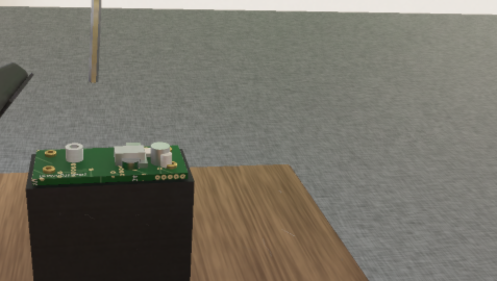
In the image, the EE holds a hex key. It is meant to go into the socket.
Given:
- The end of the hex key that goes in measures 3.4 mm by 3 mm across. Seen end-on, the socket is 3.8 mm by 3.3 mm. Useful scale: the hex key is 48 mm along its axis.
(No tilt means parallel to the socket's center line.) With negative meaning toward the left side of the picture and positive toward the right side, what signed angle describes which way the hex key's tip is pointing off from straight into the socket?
-4°
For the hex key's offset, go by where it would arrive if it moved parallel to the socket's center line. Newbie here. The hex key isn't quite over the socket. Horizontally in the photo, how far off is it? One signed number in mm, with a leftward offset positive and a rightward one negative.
-8 mm
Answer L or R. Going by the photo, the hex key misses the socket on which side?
R
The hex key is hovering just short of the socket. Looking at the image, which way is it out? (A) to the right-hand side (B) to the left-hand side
A
